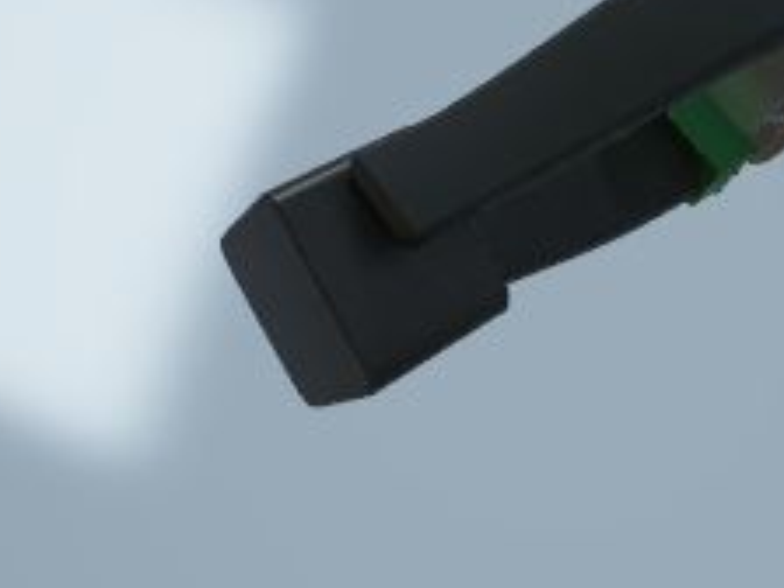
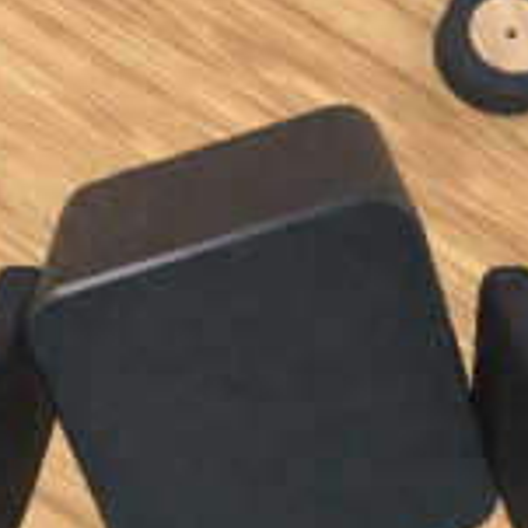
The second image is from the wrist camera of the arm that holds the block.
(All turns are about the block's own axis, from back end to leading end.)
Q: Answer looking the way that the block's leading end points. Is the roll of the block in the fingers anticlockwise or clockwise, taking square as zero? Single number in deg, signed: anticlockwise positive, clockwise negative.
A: +17.9
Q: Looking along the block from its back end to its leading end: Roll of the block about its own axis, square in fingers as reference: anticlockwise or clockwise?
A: Anticlockwise
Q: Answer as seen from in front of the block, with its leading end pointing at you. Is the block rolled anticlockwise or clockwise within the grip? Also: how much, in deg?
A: Clockwise, 17.9°
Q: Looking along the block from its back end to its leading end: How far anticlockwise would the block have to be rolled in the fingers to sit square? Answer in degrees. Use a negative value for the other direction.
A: -17.9
